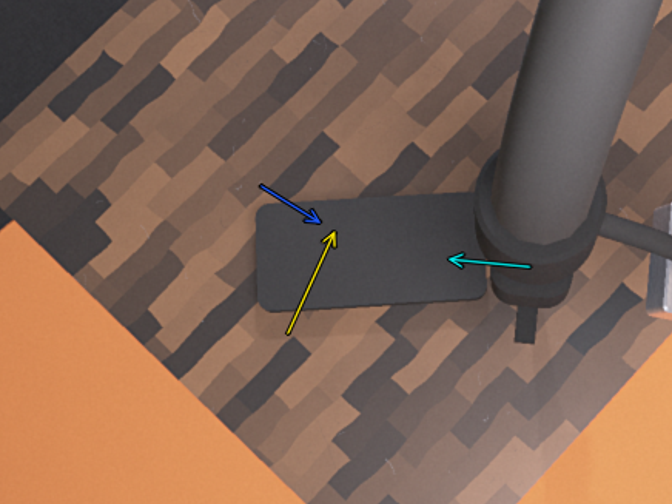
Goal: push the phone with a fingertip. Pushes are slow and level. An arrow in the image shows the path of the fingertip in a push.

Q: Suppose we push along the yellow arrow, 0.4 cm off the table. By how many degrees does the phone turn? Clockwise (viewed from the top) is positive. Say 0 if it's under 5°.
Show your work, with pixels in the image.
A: The push goes from (287, 333) to (334, 232).
In the image, it goes mostly up.
The center of mass is at (371, 251).
The push's line passes left of the center of mass.
Pushing up, left of the center of mass, turns it clockwise.
Answer: 33
